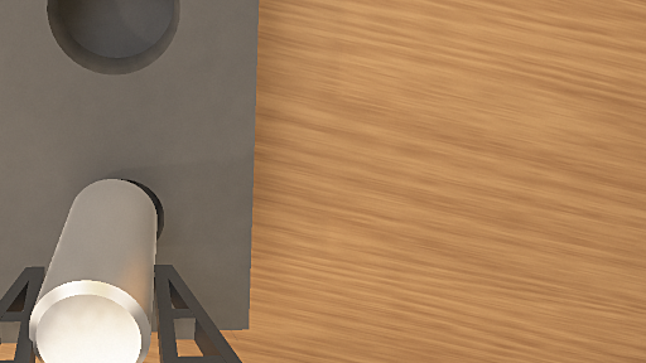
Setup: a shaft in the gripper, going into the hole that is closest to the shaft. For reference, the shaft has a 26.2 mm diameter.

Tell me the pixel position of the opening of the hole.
(121, 219)
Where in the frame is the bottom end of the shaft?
(114, 217)
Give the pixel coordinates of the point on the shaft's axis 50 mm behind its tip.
(94, 309)
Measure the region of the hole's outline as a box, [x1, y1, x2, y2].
[78, 179, 164, 257]
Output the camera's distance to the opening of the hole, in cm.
20.1 cm
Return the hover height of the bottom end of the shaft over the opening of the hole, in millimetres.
5.6 mm
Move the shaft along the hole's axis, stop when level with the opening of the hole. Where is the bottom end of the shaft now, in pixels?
(114, 209)
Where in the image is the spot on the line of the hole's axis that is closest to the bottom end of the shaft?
(121, 227)
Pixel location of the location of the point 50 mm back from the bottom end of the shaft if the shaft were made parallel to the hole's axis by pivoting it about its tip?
(107, 309)
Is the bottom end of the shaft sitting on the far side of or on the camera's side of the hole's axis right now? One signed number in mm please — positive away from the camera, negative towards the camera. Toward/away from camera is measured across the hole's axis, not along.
-3.2
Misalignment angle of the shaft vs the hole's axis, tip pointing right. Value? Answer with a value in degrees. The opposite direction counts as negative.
3.3
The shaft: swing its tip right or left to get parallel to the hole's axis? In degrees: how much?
left, 3.3 deg
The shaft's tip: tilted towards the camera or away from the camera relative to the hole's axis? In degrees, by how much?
towards, 0.3 deg
